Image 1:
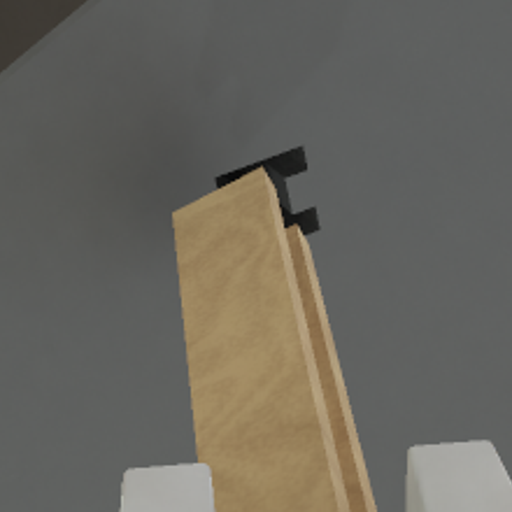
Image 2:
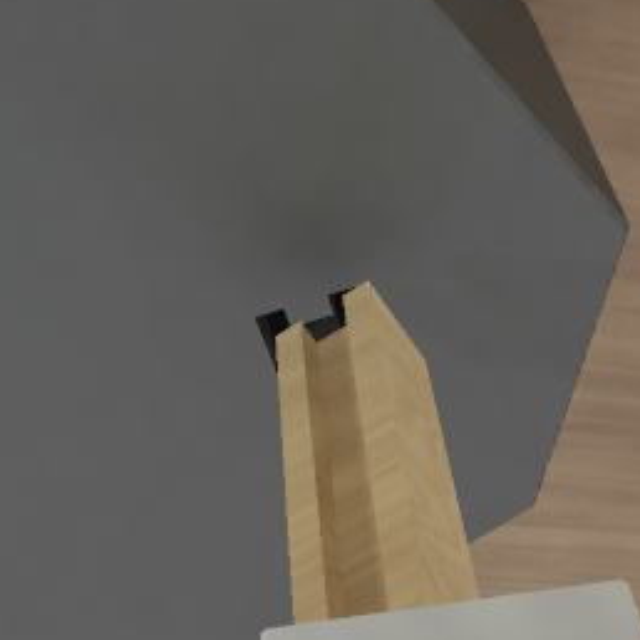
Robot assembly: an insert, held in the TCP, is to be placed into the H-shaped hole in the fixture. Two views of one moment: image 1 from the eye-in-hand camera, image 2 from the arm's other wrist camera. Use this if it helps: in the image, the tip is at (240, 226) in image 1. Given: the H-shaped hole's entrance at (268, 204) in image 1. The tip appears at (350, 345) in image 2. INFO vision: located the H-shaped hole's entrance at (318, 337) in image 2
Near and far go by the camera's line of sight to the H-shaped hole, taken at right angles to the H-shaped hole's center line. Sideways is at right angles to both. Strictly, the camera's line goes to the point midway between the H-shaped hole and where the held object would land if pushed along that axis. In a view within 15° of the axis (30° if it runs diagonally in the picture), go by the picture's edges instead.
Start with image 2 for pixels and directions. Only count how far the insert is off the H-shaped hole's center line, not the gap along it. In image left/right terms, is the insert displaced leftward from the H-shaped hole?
No
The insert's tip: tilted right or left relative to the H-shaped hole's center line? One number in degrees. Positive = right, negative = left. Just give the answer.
+3
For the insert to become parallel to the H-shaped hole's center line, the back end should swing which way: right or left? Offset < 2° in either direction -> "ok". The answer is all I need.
right
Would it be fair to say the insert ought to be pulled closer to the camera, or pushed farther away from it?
pushed
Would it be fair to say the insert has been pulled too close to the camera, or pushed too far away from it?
pulled
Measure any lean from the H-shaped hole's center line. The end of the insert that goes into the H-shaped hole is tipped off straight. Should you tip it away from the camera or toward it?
toward
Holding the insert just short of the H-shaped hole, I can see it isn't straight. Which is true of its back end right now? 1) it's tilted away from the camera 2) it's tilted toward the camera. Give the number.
2
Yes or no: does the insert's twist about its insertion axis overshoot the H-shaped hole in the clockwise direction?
No
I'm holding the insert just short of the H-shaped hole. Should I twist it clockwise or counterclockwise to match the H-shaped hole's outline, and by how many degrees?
Clockwise, 17 degrees.
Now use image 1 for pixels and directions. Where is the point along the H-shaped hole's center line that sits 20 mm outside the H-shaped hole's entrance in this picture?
(348, 273)
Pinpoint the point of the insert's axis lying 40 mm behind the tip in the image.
(282, 459)
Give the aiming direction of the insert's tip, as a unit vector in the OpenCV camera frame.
[-0.06, -0.45, 0.89]
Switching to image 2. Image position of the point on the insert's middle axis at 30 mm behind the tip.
(375, 517)
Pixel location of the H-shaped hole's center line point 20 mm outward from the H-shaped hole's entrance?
(354, 482)
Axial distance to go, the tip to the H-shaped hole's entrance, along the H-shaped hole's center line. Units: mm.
9 mm
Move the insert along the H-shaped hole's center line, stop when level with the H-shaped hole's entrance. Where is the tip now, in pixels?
(334, 284)
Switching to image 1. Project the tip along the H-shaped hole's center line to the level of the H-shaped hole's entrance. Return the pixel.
(209, 197)
